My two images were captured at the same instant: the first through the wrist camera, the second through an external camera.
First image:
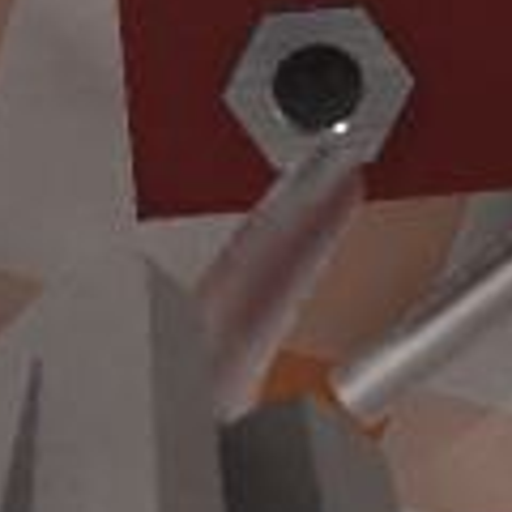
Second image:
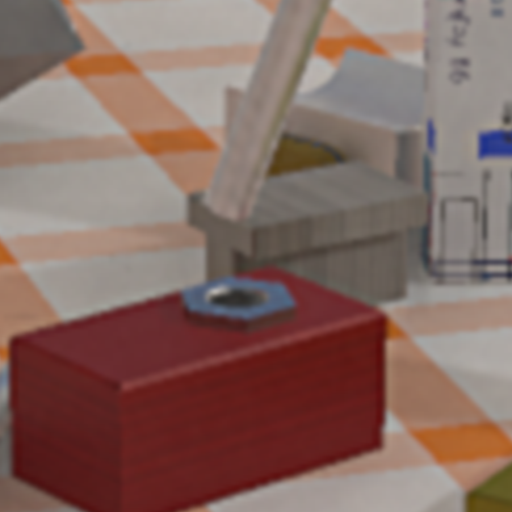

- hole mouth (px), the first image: [318, 89]
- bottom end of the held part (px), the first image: [325, 185]
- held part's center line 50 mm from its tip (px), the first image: [255, 286]
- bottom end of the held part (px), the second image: [226, 207]
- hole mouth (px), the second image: [237, 297]
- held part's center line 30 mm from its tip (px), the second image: [292, 35]
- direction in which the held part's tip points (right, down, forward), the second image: [-0.35, 0.80, 0.49]
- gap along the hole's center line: 13 mm
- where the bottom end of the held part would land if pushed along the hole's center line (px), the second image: [226, 289]
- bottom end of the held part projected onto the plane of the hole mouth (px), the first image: [313, 125]

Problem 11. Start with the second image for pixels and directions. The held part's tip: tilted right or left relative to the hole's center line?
left

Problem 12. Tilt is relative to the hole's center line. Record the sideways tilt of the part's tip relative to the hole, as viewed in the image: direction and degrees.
Left, 19°

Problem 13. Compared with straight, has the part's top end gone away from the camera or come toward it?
Toward

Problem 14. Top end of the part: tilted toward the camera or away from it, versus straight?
Toward

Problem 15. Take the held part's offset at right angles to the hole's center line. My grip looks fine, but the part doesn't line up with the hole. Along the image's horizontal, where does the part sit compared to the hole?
To the left of it.

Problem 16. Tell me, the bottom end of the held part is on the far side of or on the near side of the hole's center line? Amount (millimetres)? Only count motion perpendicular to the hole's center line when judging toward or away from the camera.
far side, 3 mm

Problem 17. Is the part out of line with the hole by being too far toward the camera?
No

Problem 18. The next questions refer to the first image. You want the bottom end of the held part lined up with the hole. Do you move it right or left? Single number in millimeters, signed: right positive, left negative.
1

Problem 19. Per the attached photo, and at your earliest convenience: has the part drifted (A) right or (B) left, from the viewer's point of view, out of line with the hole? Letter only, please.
B
